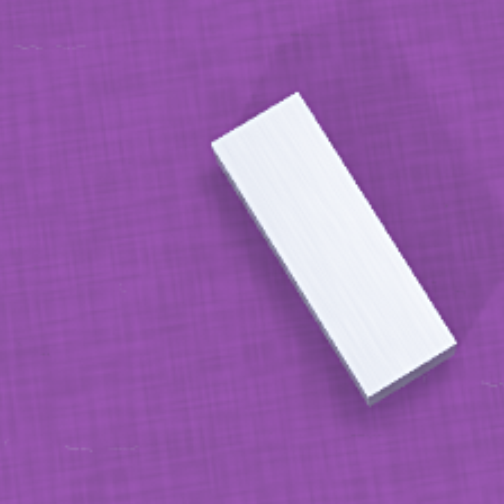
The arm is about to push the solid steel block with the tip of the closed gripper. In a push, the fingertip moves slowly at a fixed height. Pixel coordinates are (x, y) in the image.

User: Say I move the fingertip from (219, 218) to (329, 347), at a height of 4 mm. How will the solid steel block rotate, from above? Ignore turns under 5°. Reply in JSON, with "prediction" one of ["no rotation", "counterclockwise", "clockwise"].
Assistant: {"prediction": "no rotation"}
